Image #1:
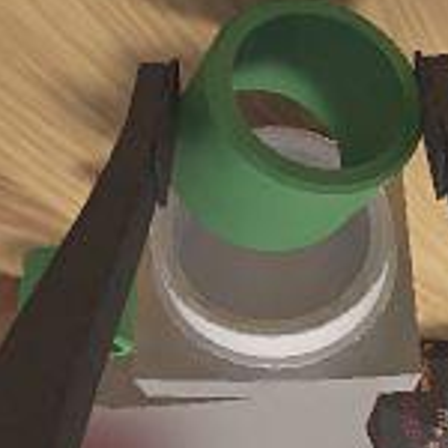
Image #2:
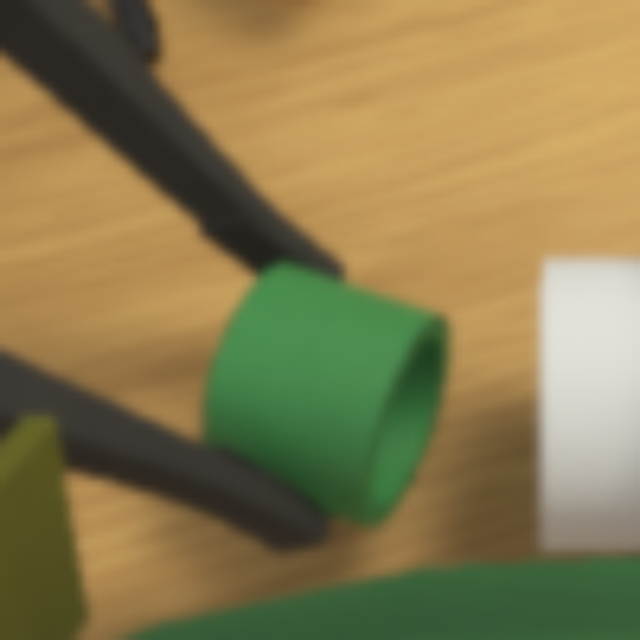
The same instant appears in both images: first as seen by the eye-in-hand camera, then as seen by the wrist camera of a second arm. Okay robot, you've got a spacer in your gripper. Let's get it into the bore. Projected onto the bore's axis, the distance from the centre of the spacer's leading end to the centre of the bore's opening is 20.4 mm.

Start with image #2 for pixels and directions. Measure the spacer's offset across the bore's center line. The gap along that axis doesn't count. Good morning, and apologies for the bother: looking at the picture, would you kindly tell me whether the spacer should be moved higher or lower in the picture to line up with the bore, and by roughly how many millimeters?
Higher, by 3 mm

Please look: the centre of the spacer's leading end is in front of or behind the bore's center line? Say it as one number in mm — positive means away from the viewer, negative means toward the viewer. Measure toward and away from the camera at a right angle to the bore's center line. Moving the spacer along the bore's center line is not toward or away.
5

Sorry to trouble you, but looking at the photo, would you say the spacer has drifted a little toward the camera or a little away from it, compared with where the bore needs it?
away

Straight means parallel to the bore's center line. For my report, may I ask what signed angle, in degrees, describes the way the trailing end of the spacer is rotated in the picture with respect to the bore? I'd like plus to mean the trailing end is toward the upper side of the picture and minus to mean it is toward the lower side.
+17°

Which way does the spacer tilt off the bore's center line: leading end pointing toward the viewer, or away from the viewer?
Toward
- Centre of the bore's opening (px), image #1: [270, 227]
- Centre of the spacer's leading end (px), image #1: [264, 157]
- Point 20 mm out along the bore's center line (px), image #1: [266, 190]
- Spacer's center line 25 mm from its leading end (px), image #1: [315, 93]
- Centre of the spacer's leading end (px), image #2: [408, 422]
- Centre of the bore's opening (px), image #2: [541, 404]
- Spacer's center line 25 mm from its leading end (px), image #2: [261, 372]
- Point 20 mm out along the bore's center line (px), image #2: [408, 403]
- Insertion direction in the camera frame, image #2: [1.00, 0.01, 0.01]
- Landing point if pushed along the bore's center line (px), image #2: [540, 424]
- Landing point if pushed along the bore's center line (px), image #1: [269, 198]

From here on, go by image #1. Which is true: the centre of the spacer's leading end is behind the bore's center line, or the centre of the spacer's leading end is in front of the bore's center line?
Behind

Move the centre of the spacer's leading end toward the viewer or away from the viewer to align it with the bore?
Toward
